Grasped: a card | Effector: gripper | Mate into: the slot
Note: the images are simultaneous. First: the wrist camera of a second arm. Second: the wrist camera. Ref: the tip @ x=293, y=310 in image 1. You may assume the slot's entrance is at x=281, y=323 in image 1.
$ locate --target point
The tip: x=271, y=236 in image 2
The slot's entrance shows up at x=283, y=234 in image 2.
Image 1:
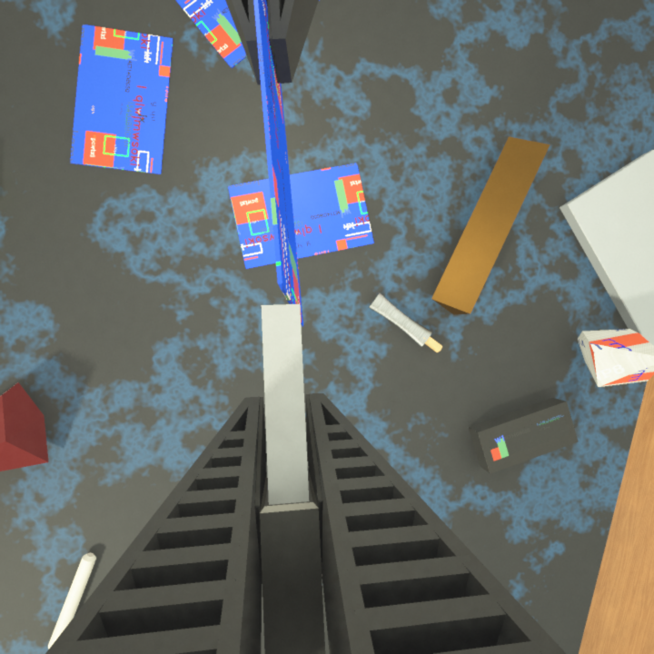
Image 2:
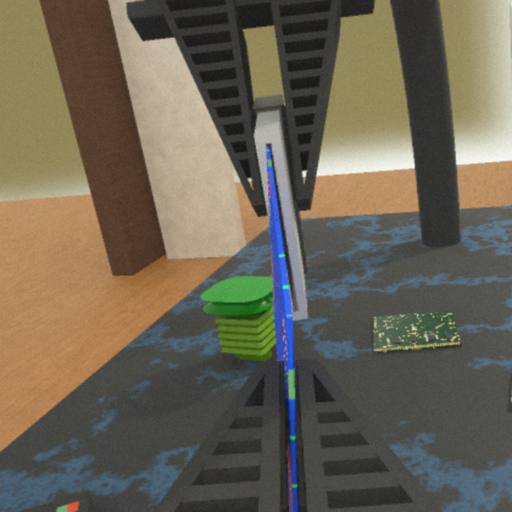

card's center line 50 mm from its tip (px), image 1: x=277, y=131
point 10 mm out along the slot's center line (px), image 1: x=279, y=284
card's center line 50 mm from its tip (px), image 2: x=281, y=332
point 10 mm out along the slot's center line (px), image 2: x=283, y=246
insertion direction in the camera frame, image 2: [-0.10, -0.42, 0.90]
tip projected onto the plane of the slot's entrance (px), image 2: x=271, y=232
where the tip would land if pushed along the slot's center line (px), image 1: x=294, y=322

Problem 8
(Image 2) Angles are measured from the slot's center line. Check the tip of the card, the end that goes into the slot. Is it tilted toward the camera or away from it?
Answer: Toward the camera

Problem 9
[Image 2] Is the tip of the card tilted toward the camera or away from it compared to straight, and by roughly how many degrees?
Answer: Toward the camera, 3°

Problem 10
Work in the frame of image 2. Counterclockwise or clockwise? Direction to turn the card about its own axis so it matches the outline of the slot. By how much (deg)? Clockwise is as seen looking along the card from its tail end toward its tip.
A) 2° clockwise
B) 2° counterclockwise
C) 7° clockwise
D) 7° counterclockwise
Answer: D

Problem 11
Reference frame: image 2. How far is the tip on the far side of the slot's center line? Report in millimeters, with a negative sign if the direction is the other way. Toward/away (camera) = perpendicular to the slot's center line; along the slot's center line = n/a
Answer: -0.3

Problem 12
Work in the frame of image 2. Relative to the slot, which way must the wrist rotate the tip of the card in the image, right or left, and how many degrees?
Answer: Right, 3 degrees

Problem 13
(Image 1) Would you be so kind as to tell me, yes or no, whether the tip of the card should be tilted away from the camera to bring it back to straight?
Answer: Yes

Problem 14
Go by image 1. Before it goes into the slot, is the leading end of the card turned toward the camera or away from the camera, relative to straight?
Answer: toward
